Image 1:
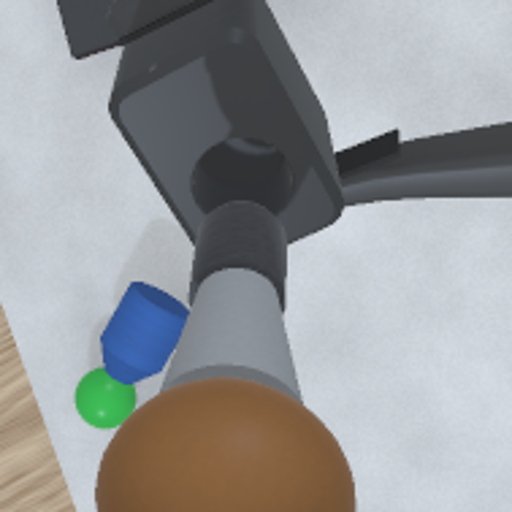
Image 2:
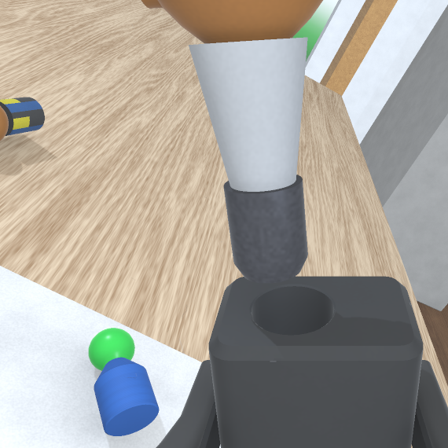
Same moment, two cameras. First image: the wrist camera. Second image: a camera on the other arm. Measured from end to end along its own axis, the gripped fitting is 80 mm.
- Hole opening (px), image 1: [242, 184]
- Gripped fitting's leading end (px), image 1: [241, 230]
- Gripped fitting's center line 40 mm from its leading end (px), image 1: [227, 448]
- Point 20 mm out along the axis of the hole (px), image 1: [244, 258]
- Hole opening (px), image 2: [292, 307]
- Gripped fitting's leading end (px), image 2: [272, 269]
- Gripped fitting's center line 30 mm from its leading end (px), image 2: [253, 84]
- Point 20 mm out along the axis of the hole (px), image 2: [290, 199]
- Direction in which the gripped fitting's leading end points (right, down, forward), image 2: [0.06, 0.93, 0.36]
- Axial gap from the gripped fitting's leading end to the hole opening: 6 mm
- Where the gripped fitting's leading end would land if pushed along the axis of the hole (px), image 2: [273, 300]
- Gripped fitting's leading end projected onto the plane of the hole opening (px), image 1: [241, 208]
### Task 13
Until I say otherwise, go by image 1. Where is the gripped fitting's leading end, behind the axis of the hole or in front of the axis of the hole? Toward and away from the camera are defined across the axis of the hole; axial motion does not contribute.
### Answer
Behind
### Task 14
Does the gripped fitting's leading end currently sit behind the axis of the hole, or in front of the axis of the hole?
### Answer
Behind
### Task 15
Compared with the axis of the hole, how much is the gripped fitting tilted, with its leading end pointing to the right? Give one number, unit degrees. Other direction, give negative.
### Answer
3
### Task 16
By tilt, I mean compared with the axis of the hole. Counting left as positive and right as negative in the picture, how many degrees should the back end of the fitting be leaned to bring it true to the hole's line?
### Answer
-3°
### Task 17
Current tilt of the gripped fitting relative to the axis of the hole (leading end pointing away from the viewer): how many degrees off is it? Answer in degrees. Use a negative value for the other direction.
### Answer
-5
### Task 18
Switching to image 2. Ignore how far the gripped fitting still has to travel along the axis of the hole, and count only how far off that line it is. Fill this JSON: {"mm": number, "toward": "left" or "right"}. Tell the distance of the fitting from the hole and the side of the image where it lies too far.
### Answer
{"mm": 3, "toward": "left"}
